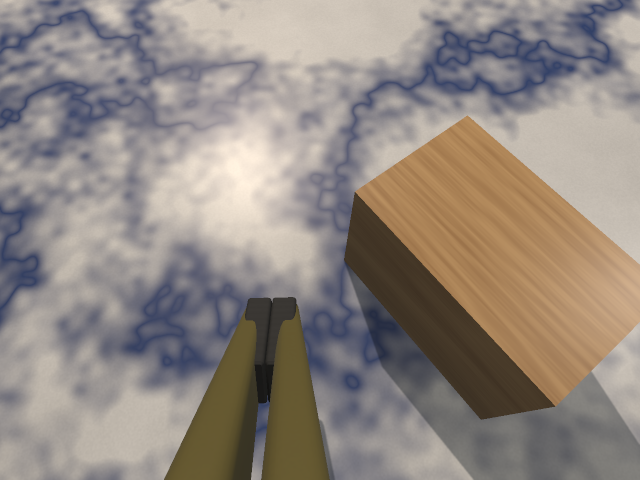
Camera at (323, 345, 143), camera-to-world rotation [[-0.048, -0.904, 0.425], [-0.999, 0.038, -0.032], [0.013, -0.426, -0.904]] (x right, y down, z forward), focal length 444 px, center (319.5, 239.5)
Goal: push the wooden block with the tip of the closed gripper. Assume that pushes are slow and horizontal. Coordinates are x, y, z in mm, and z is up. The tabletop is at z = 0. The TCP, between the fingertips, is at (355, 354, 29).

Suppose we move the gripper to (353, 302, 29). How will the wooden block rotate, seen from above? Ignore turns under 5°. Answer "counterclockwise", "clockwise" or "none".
counterclockwise
